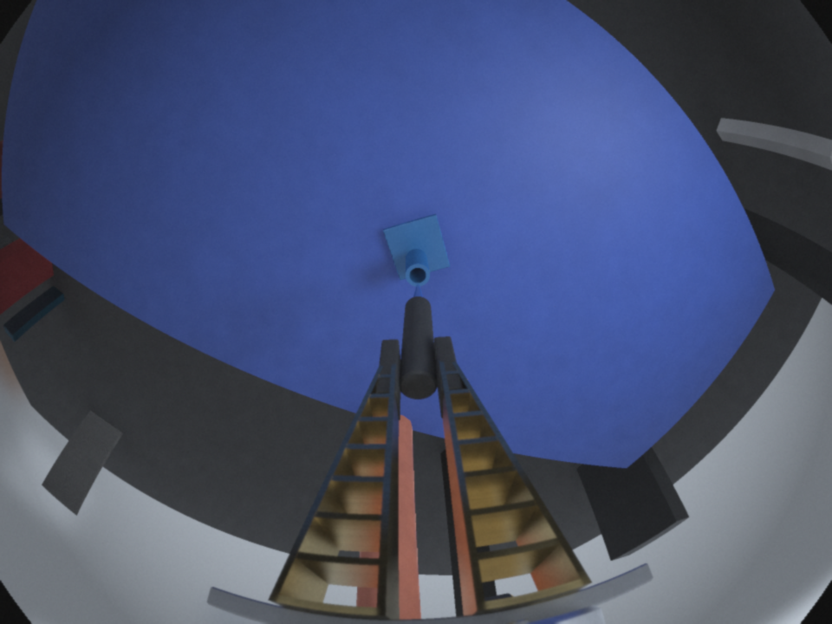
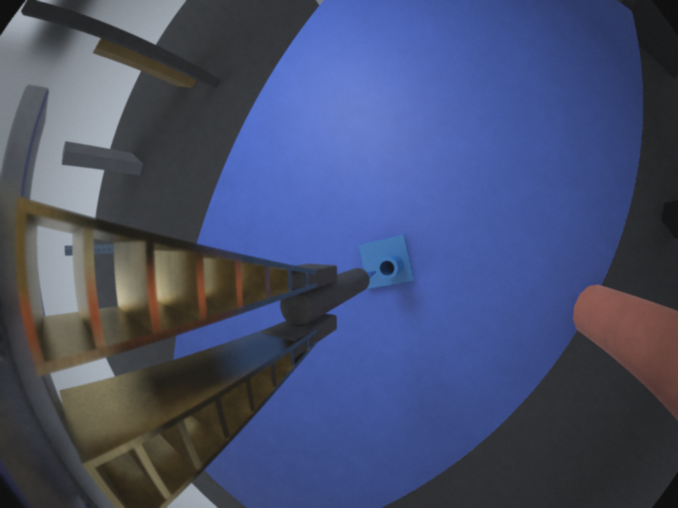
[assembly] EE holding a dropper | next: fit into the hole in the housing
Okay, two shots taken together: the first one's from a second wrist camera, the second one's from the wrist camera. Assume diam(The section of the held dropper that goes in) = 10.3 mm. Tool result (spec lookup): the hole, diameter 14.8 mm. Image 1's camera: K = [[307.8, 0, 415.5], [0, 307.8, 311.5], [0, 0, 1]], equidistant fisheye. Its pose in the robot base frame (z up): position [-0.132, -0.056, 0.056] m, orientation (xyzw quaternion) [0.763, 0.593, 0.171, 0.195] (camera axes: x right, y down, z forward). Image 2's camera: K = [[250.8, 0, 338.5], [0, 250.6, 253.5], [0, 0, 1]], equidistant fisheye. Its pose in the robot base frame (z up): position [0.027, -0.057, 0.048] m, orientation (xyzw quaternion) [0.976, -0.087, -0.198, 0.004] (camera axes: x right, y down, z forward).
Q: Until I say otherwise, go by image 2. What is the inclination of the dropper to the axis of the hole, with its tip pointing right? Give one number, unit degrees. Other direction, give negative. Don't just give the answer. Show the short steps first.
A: Tip at (375, 271)
50 mm back along its center line: (353, 282)
If it were straight, that would be at (356, 279)
The difference has a component of 3.5 px left
At about 1.39 px/mm, that's 3.5 / 1.39 = 2.5 mm
Its tail end leans asin(2.5 / 50) = 3° that way, so its tip points right
Answer: 3

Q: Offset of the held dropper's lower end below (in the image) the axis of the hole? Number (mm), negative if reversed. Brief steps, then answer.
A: Tip at (375, 271), hole at (387, 268)
Gap along the axis ≈ 29.4 mm
Pushed straight in, it lands at (382, 268)
Its miss has a component of 0.6 px toward the bottom of the picture
Scale that way ≈ 1.02 px/mm
Offset = 0.6 / 1.02 = 0.6 mm
Answer: 0.6

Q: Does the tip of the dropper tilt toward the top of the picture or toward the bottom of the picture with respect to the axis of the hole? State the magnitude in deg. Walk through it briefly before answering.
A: Tip at (375, 271)
50 mm back along its center line: (353, 282)
If it were straight, that would be at (356, 279)
The difference has a component of 2.4 px toward the bottom of the picture
At about 1.45 px/mm, that's 2.4 / 1.45 = 1.7 mm
Its tail end leans asin(1.7 / 50) = 2° that way, so its tip points toward the top of the picture
Answer: up, 2°
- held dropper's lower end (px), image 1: (418, 285)
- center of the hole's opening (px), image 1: (417, 275)
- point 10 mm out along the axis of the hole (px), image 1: (418, 280)
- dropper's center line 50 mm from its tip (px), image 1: (418, 314)
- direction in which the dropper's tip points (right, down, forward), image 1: [0.01, -0.46, 0.89]
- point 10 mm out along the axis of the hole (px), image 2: (384, 269)
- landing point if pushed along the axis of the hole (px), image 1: (416, 270)

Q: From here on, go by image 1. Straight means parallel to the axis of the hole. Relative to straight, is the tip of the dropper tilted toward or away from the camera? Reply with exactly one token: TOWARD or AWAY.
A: AWAY
